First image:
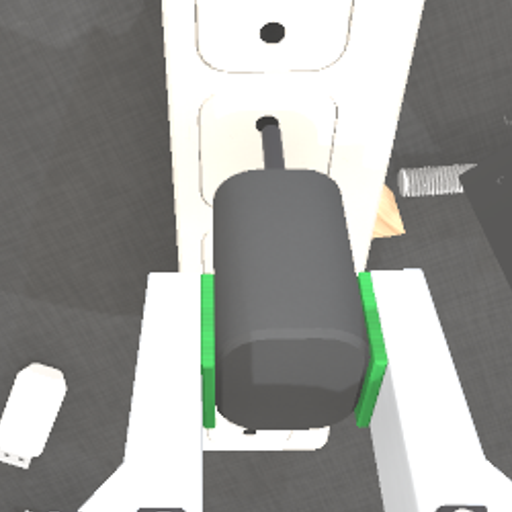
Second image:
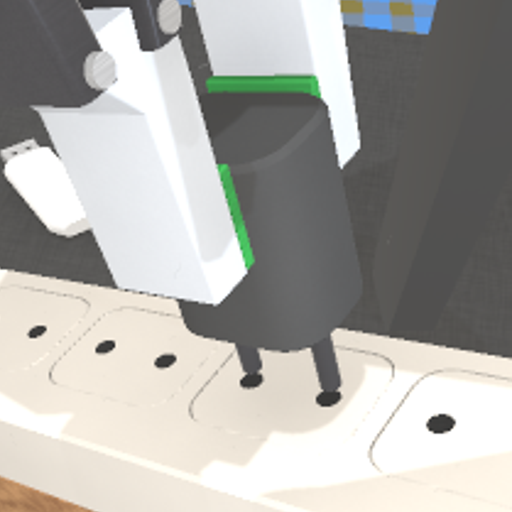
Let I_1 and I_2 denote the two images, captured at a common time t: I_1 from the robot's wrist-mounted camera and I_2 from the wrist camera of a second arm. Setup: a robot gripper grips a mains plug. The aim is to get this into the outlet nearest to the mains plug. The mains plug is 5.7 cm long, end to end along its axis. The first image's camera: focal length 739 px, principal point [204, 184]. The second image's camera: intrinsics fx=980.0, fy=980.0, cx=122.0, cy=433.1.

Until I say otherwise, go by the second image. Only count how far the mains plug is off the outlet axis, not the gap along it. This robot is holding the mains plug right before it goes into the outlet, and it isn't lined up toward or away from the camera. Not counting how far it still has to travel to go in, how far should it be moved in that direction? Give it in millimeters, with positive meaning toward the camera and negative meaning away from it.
-1.5 mm

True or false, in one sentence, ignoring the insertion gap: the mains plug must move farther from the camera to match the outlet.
True, it must move farther from the camera.

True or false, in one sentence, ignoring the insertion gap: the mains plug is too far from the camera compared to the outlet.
False, it is not too far from the camera.

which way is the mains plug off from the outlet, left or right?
right

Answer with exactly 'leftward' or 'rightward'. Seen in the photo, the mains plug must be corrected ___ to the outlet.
leftward

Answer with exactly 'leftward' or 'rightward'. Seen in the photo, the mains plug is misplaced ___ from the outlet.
rightward
